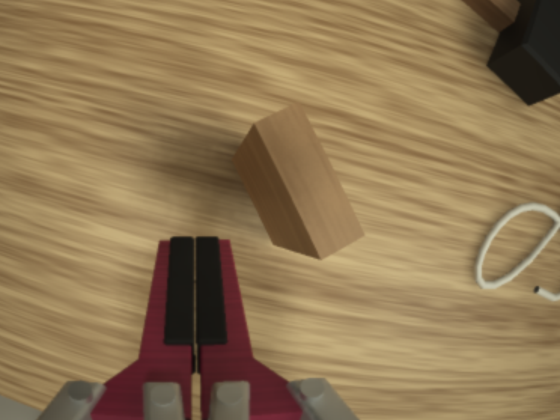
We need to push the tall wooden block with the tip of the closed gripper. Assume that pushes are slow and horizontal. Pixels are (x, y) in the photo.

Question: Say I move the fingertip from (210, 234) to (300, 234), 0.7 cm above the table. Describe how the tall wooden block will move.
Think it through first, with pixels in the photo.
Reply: In the photo, it goes mostly right.
The center of mass is at (284, 189). Projected to the push's height, it's at (268, 194).
The push's line passes below the center of mass.
Pushing right, below the center of mass, turns it counterclockwise.
Answer: It slides, and turns counterclockwise by about 35° (seen from above).
